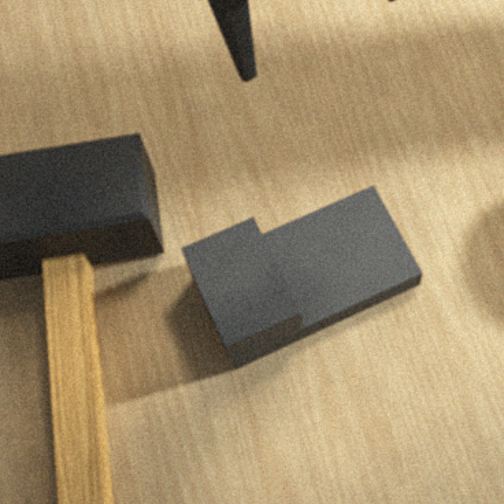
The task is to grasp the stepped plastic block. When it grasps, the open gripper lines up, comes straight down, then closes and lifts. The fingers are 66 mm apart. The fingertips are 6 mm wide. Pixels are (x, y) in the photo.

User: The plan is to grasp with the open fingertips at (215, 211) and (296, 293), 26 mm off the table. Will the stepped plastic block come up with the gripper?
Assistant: No.
